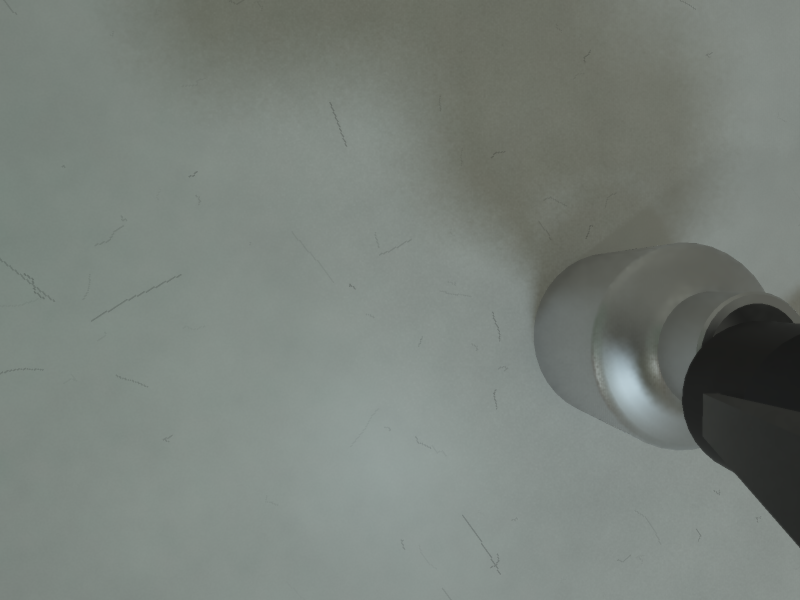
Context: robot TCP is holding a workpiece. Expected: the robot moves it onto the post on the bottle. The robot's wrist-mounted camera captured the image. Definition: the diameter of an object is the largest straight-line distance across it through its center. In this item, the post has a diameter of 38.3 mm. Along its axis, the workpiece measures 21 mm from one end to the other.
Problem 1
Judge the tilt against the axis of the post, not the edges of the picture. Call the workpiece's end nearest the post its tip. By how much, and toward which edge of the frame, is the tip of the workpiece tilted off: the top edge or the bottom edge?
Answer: 2° toward the top edge

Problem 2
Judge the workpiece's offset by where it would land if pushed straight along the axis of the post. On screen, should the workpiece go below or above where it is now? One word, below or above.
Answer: above

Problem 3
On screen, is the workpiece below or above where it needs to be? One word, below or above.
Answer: below

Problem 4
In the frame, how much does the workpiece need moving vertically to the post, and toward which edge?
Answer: 10.9 mm, toward the top edge

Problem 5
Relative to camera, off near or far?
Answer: Near

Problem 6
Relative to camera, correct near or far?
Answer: Far

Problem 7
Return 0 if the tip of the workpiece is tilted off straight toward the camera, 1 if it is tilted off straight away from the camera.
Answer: 1

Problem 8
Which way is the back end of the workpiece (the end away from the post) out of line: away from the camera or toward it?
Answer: Toward it

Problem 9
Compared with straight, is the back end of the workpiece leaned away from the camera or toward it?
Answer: Toward the camera
